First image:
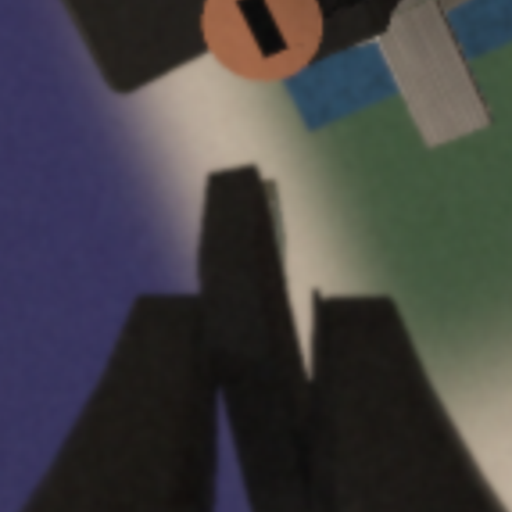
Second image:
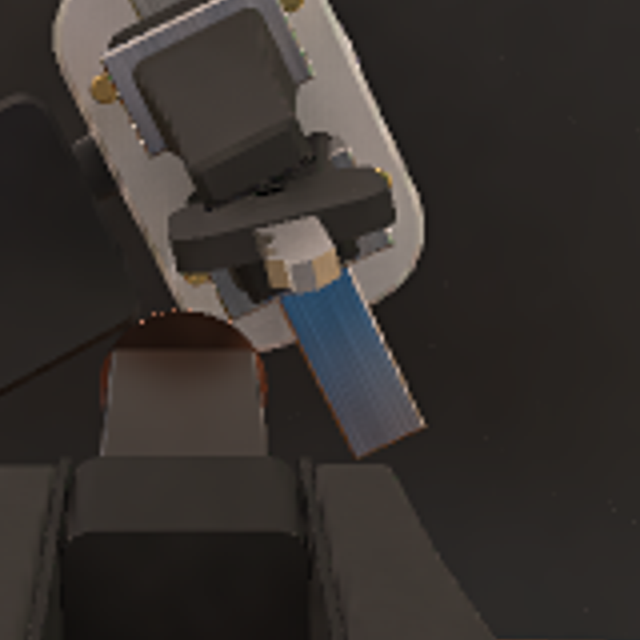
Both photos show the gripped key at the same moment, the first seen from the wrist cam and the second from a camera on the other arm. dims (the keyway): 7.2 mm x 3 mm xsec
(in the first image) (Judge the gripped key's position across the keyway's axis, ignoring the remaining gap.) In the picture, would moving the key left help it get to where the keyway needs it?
Yes
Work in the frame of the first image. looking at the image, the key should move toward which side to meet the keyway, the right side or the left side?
the left side
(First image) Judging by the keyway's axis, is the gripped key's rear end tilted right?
Yes
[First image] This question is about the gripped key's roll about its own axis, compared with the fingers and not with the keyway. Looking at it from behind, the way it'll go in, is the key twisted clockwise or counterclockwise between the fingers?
counterclockwise
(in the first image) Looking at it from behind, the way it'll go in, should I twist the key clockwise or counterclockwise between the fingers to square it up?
clockwise
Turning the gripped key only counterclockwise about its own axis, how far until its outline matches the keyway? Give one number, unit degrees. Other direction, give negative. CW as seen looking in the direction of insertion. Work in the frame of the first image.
14
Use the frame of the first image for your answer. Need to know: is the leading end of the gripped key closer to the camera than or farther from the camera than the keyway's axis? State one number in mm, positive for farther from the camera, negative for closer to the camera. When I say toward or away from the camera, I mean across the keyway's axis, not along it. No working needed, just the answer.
9.8
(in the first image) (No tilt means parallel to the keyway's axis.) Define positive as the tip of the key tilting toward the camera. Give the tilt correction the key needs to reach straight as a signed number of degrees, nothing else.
5
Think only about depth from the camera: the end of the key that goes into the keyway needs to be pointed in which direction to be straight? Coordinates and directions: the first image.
Toward the camera
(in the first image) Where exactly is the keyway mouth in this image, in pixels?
(262, 24)
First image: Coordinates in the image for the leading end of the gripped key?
(263, 190)
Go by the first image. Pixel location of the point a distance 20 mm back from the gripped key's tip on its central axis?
(264, 280)
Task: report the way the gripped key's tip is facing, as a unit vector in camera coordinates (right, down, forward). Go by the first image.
[0.01, -0.30, 0.95]
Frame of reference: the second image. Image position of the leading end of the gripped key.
(303, 277)
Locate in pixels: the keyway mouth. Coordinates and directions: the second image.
(183, 389)
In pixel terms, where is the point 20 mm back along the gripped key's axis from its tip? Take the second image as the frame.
(286, 237)
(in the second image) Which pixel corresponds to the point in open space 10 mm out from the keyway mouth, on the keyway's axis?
(182, 342)
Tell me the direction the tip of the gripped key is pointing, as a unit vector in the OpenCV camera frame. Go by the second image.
[-0.01, 0.20, -0.98]
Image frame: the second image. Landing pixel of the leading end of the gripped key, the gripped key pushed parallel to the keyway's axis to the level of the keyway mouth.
(324, 355)
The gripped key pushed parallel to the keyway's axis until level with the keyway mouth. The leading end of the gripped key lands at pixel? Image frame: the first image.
(282, 119)
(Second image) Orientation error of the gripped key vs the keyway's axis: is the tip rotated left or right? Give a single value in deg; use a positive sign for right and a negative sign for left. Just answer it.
1
